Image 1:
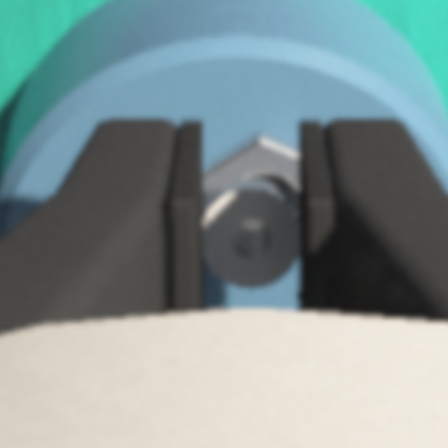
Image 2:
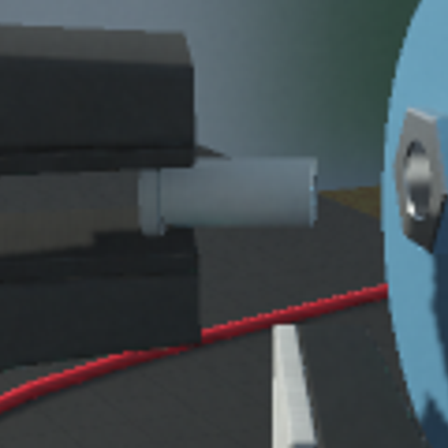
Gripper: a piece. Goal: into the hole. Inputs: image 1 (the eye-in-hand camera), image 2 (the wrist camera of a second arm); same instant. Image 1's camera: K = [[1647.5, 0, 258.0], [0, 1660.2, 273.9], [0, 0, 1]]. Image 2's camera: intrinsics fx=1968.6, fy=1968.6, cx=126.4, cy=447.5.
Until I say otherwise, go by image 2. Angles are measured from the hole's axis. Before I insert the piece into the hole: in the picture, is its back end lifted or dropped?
Lifted

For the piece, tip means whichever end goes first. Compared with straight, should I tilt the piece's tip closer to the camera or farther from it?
Farther from the camera.

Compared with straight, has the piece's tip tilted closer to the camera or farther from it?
Closer to the camera.

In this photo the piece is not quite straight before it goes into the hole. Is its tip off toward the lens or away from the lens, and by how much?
Toward the lens, 21°

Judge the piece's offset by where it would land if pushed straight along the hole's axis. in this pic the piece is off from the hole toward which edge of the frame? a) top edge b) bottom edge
b

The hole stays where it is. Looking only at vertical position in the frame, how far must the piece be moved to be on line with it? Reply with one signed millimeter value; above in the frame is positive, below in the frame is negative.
+0.6 mm

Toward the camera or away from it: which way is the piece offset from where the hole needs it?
Away
